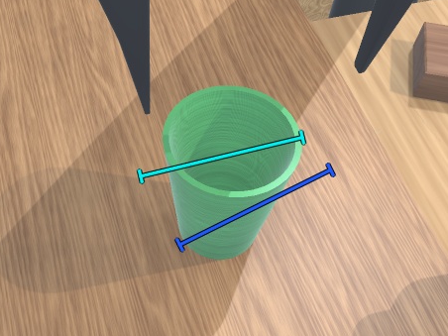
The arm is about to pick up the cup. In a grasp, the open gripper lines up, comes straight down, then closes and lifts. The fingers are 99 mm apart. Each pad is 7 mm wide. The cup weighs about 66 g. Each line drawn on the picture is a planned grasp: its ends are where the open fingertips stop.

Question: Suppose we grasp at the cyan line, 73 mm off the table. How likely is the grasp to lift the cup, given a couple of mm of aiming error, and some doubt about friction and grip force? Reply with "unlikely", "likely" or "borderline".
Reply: likely
